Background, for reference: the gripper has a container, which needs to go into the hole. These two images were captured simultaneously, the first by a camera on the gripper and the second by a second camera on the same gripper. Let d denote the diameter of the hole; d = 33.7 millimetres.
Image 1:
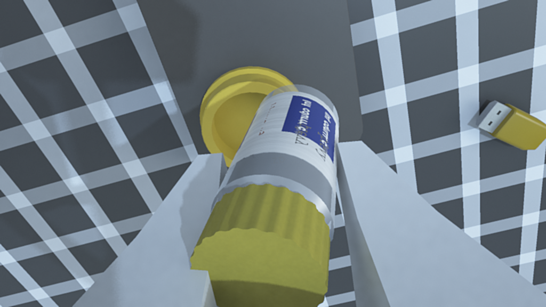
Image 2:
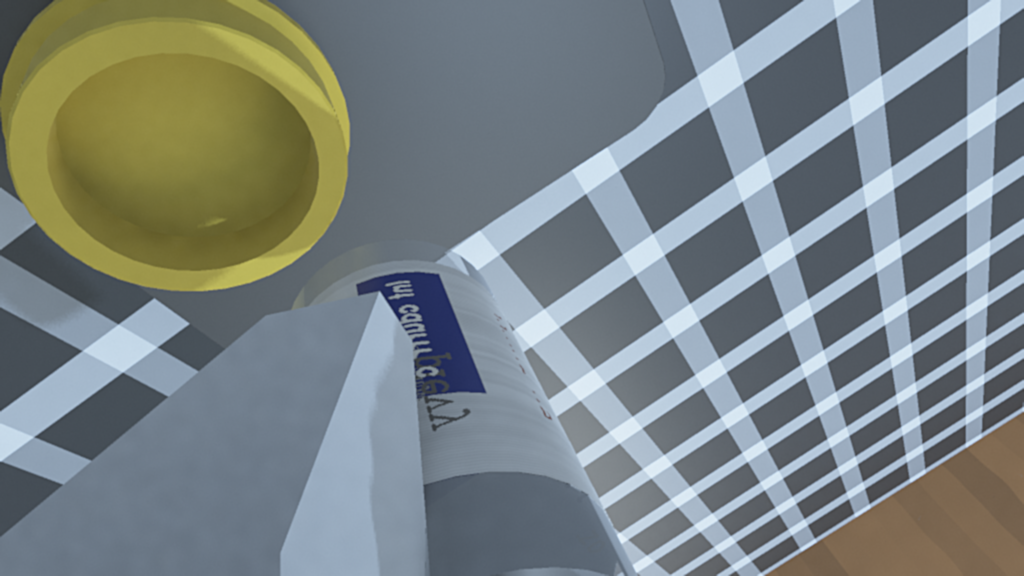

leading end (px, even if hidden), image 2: (394, 325)
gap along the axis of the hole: 27.4 mm
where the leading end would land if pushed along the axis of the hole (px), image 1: (291, 90)
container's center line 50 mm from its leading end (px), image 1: (270, 228)
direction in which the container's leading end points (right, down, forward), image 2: [-0.28, -0.47, 0.84]
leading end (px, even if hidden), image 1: (297, 120)
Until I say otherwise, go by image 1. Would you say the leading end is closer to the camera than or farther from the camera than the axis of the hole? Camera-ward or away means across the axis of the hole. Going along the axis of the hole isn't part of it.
closer
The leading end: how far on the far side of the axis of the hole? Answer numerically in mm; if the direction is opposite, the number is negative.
-16.7
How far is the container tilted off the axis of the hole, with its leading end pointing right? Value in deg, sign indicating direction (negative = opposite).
12
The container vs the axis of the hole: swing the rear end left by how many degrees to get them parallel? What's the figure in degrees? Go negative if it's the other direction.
-12
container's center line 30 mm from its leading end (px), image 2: (436, 496)
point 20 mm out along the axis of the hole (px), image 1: (251, 155)
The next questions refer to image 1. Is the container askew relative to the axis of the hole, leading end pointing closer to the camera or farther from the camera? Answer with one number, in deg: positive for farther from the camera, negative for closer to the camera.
-1
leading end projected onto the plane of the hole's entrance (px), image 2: (355, 211)
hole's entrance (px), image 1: (252, 130)
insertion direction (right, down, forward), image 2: [-0.35, -0.61, 0.71]
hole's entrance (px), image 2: (193, 173)
